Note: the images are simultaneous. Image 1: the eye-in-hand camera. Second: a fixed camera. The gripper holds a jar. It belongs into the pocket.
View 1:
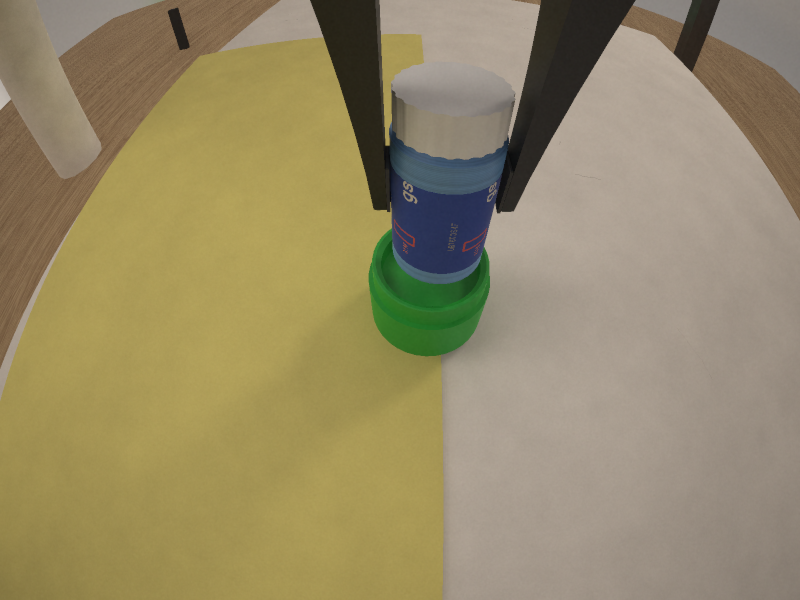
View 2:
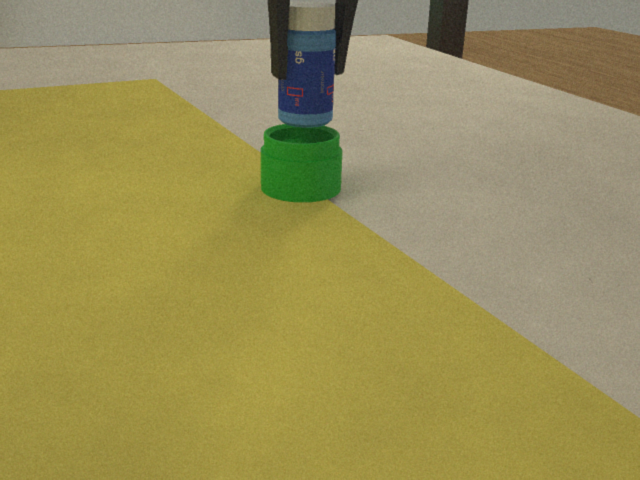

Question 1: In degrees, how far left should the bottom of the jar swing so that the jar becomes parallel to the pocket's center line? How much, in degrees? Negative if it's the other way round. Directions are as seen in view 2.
0

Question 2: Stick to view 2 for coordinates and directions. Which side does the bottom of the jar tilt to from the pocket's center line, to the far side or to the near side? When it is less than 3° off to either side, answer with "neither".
neither

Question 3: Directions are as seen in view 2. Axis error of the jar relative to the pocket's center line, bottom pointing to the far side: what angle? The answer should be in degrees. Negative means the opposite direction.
0

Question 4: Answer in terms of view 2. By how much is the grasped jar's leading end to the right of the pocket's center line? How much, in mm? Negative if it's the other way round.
1.9
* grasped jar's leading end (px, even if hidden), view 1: (436, 250)
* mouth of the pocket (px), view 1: (431, 259)
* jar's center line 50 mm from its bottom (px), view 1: (449, 135)
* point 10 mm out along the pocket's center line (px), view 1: (433, 243)
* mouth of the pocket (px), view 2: (301, 132)
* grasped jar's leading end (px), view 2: (305, 121)
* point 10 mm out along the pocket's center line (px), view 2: (302, 116)
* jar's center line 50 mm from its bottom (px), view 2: (306, 33)
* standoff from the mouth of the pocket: 7.4 mm
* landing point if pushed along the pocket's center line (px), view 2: (305, 133)
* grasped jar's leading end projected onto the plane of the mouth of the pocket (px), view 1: (435, 262)
